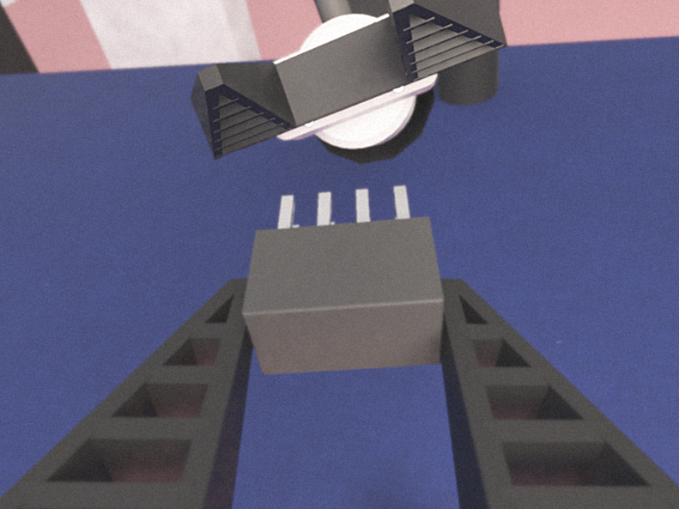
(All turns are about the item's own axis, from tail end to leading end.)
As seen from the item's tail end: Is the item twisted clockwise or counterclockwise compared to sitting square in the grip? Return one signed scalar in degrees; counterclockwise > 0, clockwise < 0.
5.6

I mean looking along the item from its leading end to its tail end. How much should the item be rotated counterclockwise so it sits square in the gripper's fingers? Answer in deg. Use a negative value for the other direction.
5.6
